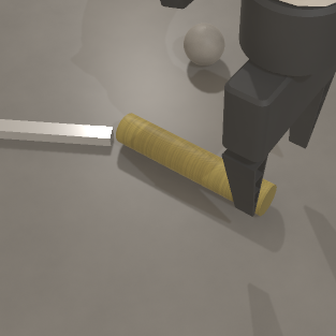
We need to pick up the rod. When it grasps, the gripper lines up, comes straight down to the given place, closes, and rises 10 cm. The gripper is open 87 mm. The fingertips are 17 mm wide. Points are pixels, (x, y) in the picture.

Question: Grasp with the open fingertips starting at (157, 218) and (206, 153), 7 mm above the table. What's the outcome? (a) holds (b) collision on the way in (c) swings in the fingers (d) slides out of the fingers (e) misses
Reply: a
